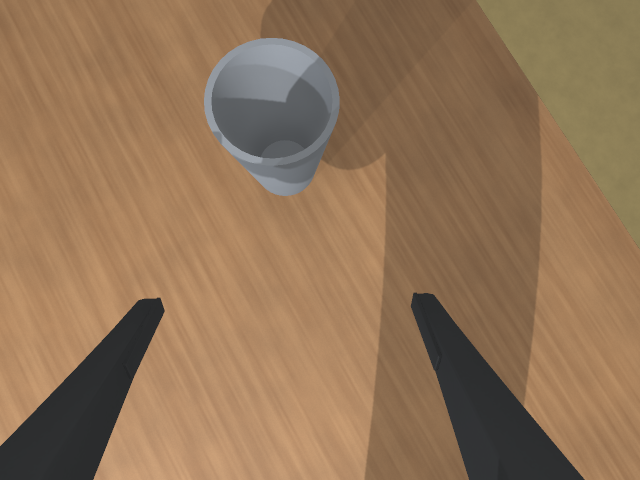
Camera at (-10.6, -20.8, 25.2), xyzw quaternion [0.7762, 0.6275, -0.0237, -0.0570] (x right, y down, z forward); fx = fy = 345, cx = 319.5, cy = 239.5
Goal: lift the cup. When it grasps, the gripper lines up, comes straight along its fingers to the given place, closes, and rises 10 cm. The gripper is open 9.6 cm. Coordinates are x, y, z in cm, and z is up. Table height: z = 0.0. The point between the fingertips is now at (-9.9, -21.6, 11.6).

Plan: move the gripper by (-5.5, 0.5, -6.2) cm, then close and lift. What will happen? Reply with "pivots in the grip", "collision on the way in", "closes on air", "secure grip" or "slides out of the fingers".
closes on air

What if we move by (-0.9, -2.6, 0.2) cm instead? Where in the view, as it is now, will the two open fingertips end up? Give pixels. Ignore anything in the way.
(86, 294) and (342, 290)

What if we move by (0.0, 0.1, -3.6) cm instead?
(196, 298) and (392, 294)

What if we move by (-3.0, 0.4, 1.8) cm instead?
(137, 217) and (415, 214)

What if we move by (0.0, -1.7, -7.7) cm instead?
(188, 301) and (348, 298)

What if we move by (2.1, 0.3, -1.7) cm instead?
(194, 348) and (418, 342)

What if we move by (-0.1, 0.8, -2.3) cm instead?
(200, 295) and (412, 291)
